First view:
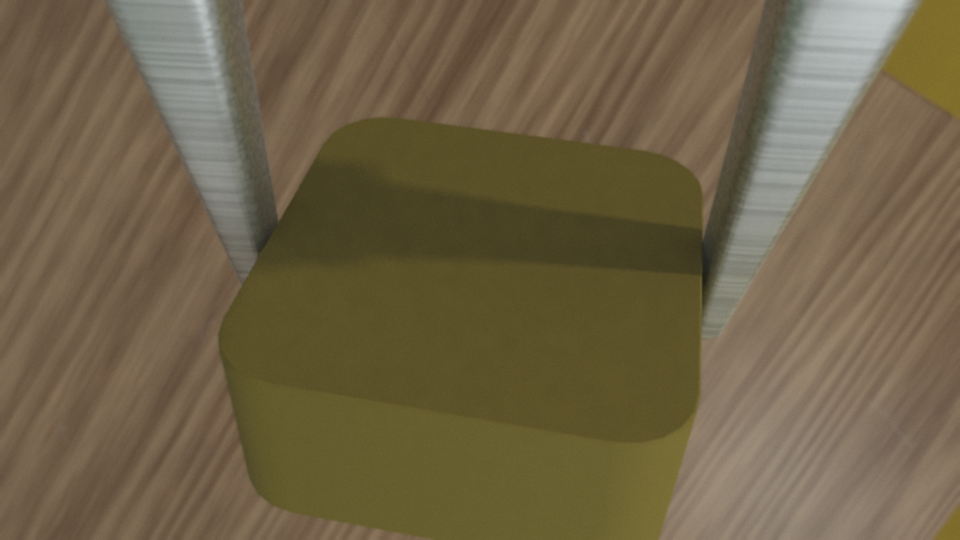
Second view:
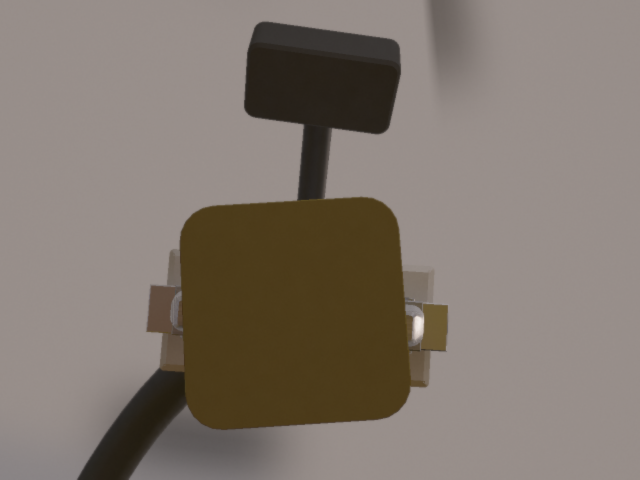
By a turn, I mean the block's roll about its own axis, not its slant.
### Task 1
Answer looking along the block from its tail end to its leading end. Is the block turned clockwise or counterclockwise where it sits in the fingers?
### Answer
clockwise

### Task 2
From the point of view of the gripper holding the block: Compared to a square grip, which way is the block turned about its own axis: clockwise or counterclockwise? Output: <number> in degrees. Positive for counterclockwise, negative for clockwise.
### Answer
-7

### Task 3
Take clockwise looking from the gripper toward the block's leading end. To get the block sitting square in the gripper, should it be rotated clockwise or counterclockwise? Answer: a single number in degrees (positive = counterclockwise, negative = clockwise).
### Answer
7

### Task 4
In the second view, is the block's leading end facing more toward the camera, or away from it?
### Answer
toward
